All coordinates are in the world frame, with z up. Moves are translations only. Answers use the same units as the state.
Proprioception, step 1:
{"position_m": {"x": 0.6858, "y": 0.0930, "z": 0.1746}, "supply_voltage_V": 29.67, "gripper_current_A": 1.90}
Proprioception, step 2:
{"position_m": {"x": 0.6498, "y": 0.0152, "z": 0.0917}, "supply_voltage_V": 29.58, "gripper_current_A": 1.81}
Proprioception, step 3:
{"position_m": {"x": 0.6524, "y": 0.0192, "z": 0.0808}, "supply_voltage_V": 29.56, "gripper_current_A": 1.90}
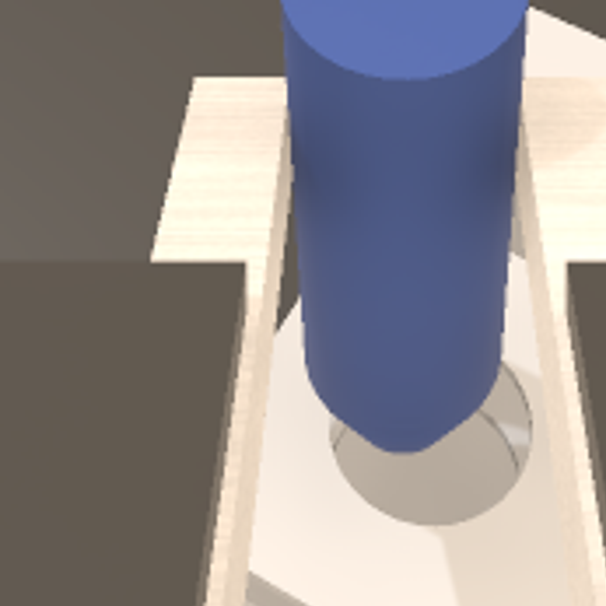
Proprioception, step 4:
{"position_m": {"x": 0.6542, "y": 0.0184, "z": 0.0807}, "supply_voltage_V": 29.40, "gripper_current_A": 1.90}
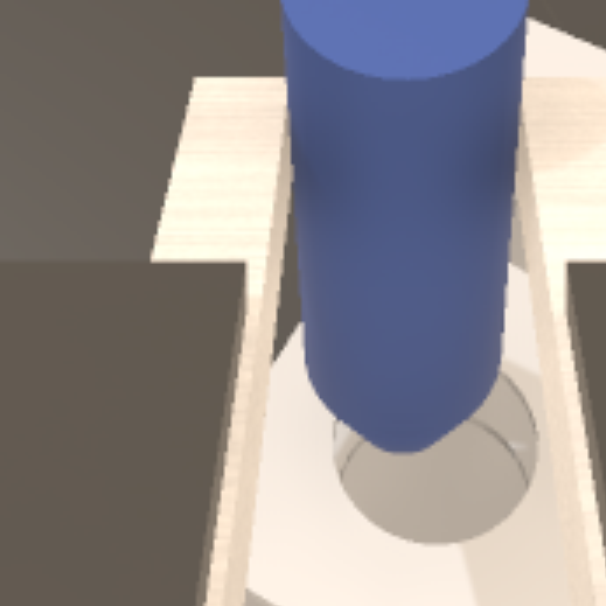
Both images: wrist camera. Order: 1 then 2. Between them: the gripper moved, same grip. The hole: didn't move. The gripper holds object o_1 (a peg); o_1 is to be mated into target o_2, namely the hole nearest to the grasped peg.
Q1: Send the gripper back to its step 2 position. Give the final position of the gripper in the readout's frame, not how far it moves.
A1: {"x": 0.6498, "y": 0.0152, "z": 0.0917}
